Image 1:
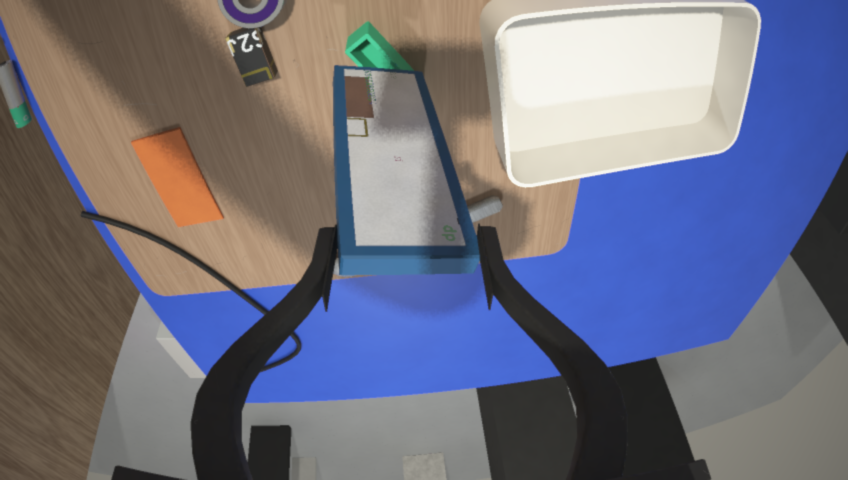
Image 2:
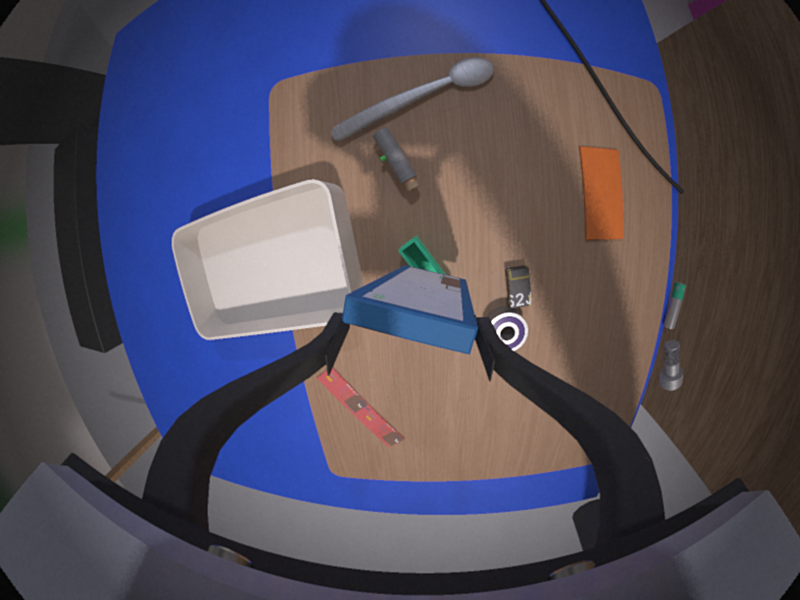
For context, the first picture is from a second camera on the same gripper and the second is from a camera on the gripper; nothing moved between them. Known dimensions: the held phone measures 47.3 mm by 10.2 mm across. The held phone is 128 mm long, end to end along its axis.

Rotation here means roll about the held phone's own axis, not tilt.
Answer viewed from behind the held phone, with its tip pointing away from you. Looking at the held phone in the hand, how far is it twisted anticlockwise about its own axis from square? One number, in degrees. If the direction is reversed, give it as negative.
-10.4
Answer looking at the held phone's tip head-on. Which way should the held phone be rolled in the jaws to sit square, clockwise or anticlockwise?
Clockwise
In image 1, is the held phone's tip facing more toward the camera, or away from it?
Away
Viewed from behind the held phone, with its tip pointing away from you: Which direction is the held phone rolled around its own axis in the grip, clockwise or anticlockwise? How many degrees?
10.4 degrees clockwise
